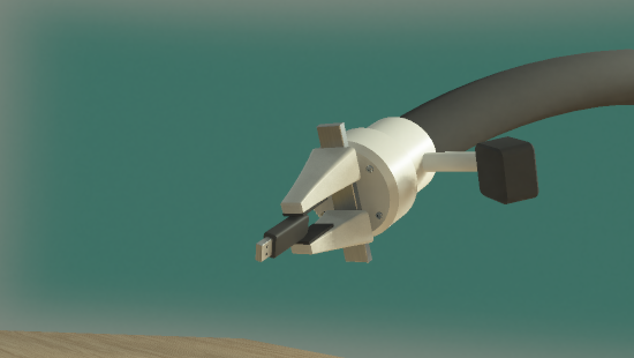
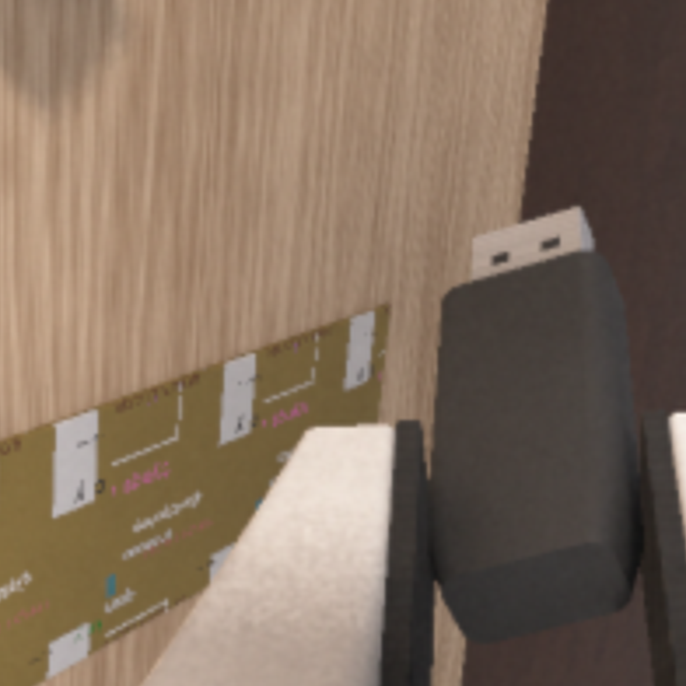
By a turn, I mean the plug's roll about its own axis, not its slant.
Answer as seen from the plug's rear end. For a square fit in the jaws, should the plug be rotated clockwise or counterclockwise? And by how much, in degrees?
Clockwise, 18 degrees
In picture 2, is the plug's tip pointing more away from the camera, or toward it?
Away
